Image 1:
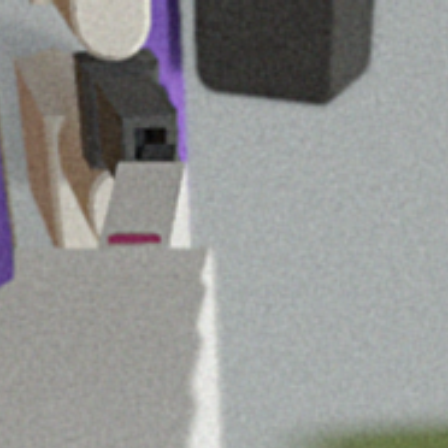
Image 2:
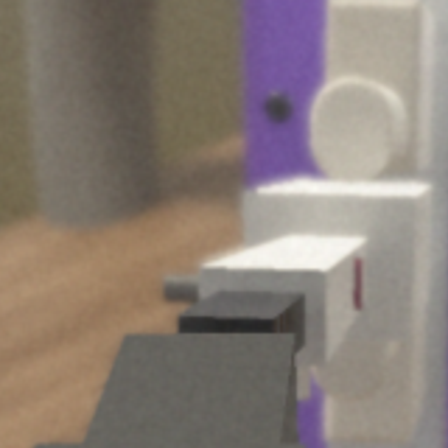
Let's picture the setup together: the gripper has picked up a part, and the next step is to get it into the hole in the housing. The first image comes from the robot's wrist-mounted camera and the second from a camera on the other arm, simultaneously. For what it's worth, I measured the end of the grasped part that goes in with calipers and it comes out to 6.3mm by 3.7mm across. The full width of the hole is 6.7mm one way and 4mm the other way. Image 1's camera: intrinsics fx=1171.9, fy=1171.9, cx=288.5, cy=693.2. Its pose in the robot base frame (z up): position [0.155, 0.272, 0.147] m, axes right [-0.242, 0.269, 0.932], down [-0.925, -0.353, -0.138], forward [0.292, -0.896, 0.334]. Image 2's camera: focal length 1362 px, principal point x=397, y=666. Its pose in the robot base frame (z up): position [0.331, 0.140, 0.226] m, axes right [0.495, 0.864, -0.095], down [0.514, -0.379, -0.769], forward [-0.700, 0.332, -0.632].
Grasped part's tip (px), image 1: x=163, y=172
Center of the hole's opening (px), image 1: x=151, y=156
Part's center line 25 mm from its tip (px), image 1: x=149, y=237
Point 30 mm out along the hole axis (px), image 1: x=214, y=249
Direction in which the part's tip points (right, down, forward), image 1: [-0.03, -0.61, 0.79]
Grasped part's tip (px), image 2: x=225, y=345
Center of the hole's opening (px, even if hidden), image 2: x=214, y=387
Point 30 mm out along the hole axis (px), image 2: x=254, y=219
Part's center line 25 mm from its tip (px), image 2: x=282, y=302
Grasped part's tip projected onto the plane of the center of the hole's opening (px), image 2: x=215, y=387
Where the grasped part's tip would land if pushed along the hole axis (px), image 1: x=151, y=156

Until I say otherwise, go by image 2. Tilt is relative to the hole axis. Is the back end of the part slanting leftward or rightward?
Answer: It slants rightward.

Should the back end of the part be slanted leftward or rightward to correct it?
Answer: It should be slanted leftward.

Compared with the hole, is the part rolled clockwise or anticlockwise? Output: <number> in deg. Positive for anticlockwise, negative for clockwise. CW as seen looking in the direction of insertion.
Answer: +1

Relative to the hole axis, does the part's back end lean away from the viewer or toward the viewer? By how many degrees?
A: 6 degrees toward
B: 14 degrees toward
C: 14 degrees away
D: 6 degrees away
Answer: C

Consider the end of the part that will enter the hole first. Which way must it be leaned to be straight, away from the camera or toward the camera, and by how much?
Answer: Away from the camera, 14°
